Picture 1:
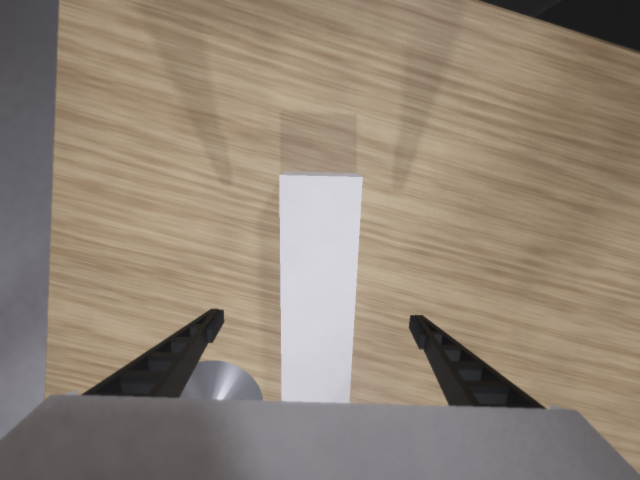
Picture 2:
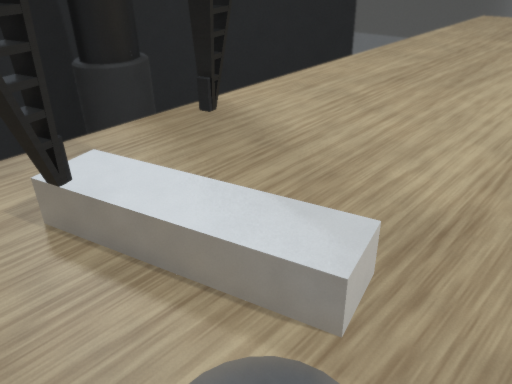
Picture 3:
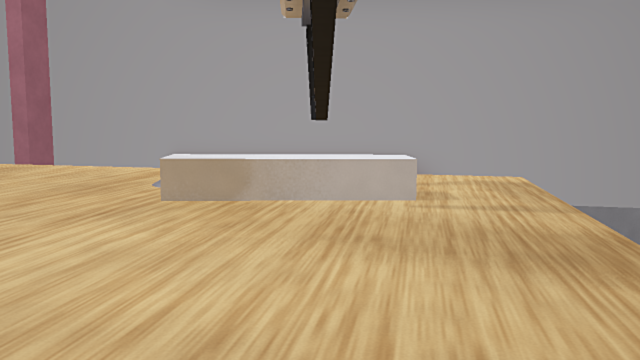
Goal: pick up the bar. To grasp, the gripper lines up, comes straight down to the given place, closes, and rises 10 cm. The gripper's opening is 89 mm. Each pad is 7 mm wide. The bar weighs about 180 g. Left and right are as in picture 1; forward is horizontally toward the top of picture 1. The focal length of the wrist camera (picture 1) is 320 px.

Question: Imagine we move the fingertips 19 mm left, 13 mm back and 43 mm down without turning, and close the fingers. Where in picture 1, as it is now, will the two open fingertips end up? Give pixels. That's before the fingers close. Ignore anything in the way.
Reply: (215, 299) and (358, 303)

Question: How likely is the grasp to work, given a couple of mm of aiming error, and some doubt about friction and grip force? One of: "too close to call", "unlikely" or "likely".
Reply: likely

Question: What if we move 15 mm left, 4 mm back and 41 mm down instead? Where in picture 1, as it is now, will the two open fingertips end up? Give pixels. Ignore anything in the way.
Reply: (220, 287) and (366, 291)

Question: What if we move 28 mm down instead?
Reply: (238, 291) and (396, 295)
